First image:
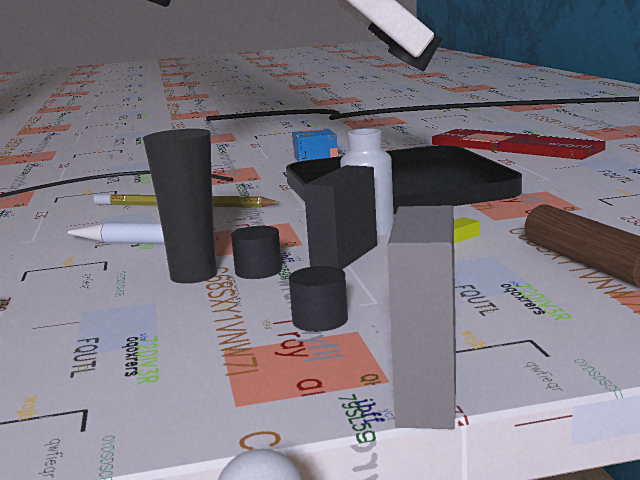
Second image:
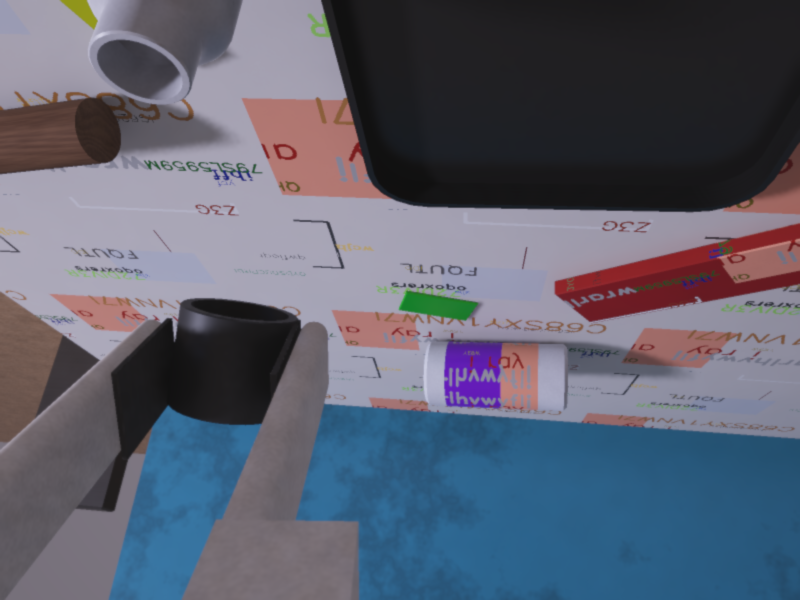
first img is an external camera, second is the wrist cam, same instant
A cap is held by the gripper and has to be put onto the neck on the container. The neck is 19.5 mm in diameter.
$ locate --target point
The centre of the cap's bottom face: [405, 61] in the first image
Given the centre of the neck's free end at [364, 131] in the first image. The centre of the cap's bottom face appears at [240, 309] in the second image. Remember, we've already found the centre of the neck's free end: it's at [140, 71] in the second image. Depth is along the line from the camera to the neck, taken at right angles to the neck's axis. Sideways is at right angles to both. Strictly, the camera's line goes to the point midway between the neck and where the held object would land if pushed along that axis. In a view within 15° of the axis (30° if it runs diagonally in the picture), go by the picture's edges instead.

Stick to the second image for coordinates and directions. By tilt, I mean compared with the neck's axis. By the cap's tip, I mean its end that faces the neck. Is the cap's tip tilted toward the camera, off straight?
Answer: Yes.
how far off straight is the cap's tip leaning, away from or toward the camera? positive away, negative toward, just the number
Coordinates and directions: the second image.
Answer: -30.8°
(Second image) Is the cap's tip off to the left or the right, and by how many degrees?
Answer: The left, 6.8°
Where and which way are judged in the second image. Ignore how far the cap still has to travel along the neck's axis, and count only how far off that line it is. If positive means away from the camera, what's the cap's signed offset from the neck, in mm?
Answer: +19.8 mm
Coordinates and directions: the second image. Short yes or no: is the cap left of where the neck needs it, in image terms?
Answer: No
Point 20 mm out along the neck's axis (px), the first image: [362, 96]
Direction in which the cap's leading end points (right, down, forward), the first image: [-0.46, 0.83, 0.30]
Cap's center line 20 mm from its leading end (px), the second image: [227, 399]
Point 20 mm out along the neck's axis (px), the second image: [112, 154]
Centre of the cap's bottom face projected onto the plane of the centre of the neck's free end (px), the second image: [270, 171]
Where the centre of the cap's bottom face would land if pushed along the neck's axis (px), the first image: [407, 121]
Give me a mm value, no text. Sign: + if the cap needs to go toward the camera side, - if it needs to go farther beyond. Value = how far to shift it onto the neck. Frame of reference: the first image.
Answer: 25.9
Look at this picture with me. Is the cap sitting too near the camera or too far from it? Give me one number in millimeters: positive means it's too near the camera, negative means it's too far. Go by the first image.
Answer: -25.9 mm
